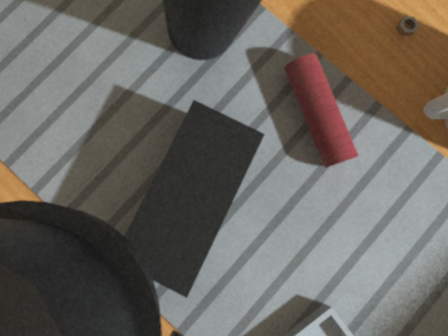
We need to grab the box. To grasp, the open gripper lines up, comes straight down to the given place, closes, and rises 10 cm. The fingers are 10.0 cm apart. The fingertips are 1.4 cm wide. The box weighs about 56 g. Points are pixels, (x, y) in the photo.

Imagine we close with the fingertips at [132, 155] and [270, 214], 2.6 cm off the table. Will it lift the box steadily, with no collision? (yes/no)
yes
